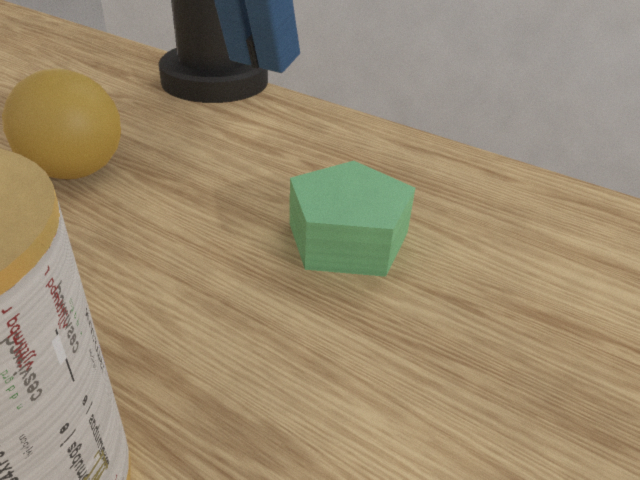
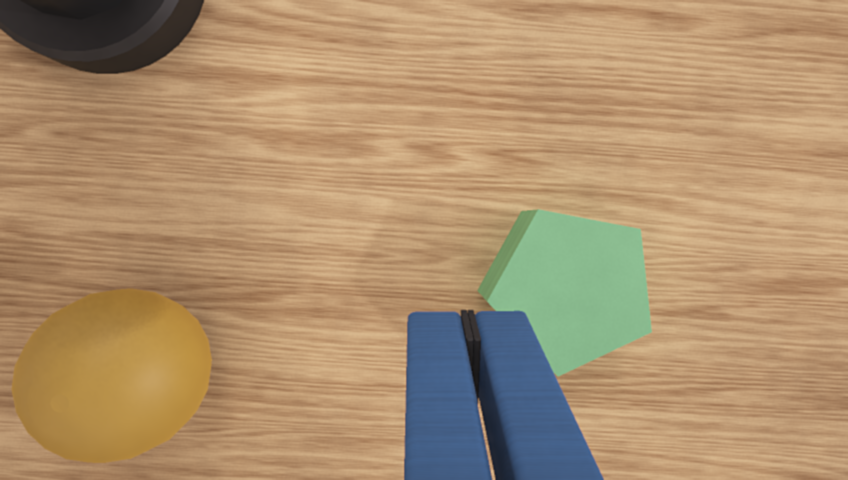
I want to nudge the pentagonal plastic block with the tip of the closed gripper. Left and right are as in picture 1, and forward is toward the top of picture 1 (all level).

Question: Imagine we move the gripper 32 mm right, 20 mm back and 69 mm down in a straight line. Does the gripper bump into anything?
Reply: Yes.
